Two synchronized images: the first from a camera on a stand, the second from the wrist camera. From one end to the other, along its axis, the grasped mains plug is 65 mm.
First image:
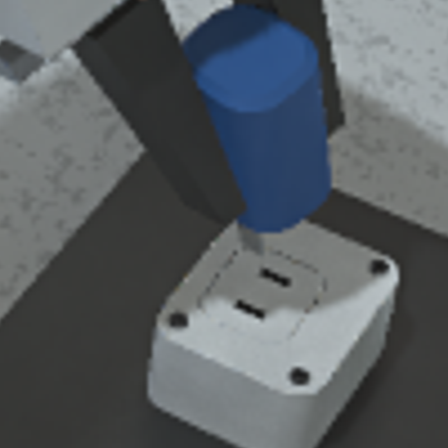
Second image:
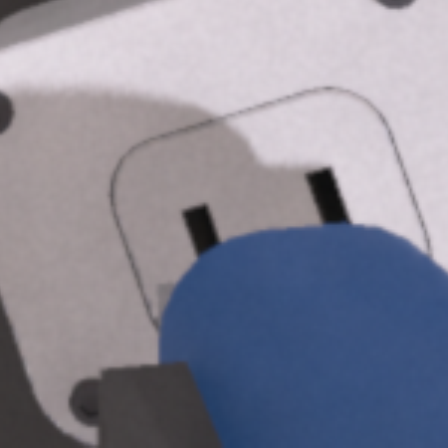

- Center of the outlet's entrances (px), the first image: (262, 293)
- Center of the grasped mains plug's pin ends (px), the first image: (272, 230)
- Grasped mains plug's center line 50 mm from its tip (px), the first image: (252, 95)
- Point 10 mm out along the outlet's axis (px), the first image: (268, 262)
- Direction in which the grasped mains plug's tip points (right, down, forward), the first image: [0.21, 0.59, 0.78]
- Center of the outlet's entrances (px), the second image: (268, 225)
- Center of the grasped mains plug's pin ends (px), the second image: (234, 310)
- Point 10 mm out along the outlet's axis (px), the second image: (270, 257)
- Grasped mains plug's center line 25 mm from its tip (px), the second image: (333, 430)
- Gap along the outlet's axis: 16 mm
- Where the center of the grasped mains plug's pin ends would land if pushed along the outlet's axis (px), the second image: (233, 255)
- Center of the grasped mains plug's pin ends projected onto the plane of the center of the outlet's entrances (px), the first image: (263, 279)
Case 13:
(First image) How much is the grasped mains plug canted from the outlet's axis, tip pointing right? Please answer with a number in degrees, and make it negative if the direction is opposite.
11
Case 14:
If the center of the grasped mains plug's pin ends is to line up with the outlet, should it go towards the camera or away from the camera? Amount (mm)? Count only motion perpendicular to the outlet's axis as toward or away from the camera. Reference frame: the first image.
Towards, 5 mm
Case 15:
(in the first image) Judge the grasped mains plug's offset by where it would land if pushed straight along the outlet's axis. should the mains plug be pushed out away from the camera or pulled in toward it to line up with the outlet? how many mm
pulled in toward the camera, 5 mm
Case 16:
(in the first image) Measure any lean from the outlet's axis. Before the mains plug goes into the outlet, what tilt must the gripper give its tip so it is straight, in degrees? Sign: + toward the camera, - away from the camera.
+13°
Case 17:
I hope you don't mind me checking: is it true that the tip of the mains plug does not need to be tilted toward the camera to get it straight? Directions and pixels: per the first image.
No
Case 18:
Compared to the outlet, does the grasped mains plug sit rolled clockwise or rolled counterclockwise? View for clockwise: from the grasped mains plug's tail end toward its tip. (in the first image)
Clockwise
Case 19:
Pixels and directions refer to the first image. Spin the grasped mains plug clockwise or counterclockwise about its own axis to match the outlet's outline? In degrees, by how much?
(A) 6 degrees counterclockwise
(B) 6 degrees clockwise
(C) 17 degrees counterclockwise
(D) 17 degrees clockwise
C
